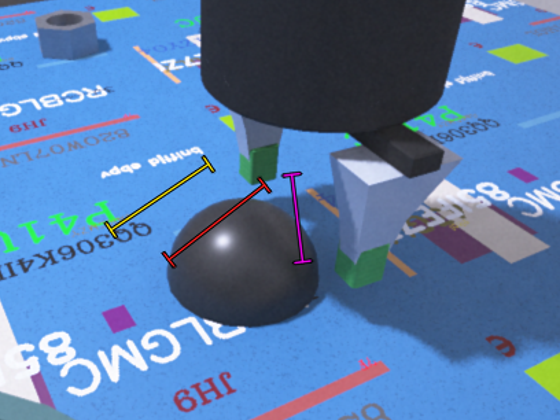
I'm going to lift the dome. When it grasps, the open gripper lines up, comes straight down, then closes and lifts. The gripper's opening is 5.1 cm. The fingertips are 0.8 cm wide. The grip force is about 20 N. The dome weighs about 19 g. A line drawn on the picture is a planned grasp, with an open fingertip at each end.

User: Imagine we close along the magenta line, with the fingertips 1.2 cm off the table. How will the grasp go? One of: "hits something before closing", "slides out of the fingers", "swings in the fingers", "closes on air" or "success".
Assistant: hits something before closing
